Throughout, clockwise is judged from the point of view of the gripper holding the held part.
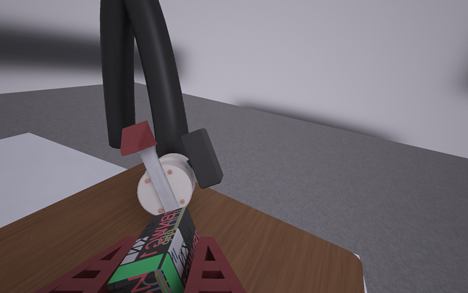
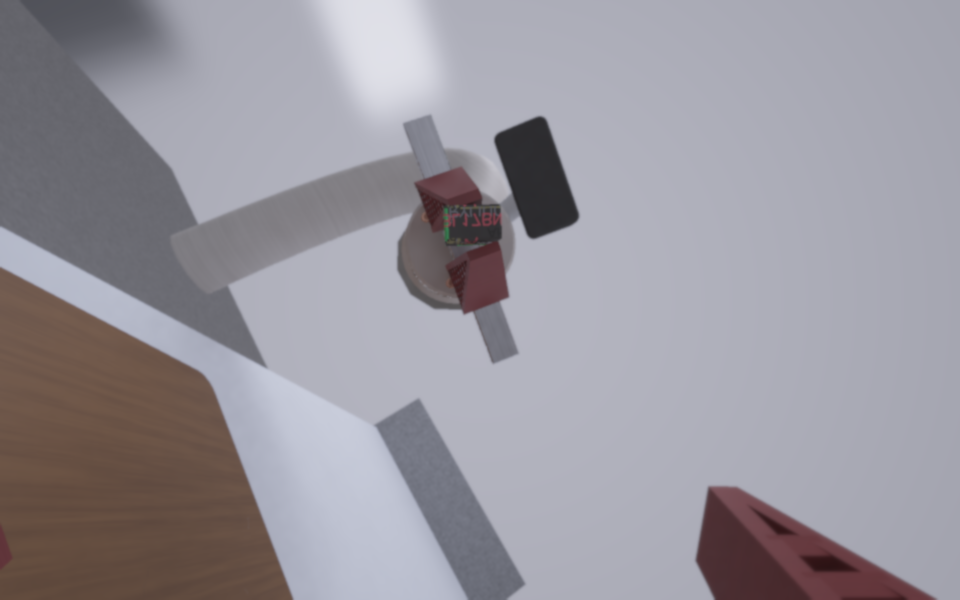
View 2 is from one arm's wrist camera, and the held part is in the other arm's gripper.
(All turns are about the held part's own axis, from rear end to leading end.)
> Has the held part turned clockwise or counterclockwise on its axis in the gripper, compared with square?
counterclockwise
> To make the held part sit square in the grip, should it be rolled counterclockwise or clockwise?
clockwise
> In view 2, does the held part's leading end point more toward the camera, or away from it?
toward
